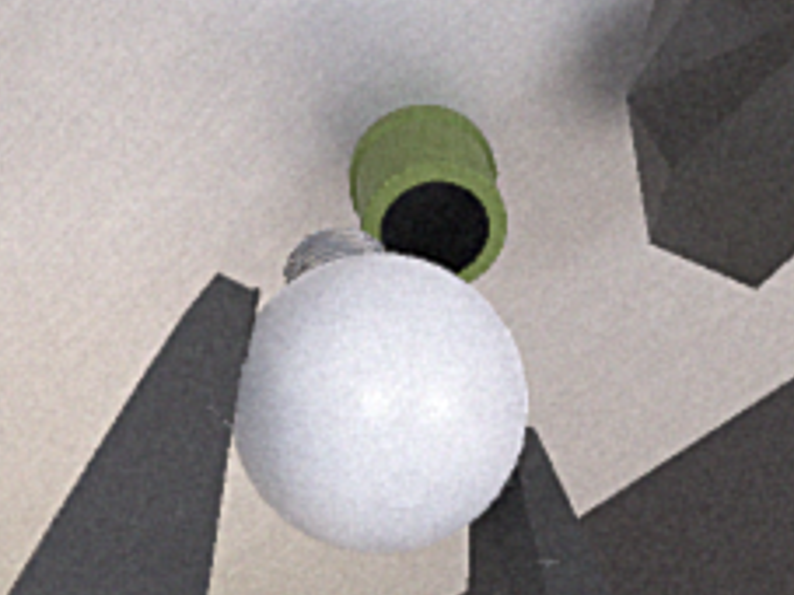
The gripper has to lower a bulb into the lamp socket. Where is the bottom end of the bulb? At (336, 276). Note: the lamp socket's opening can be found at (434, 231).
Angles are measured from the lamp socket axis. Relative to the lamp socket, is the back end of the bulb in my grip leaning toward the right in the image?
Yes

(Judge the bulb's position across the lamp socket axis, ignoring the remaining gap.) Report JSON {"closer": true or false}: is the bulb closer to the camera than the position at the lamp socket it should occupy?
{"closer": false}

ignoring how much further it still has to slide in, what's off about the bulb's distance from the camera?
it's too far

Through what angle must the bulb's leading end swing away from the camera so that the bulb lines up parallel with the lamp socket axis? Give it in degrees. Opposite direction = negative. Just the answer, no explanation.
-6

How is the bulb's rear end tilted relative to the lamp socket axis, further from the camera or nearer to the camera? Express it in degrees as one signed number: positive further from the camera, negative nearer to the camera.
-6
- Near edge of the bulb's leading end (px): (328, 229)
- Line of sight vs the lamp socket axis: 28 deg
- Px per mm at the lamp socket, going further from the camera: 3.7
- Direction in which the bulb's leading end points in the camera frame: [-0.15, -0.43, 0.89]
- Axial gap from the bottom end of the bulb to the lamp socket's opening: 9 mm
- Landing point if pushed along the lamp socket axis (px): (335, 257)
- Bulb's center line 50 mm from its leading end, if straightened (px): (342, 410)
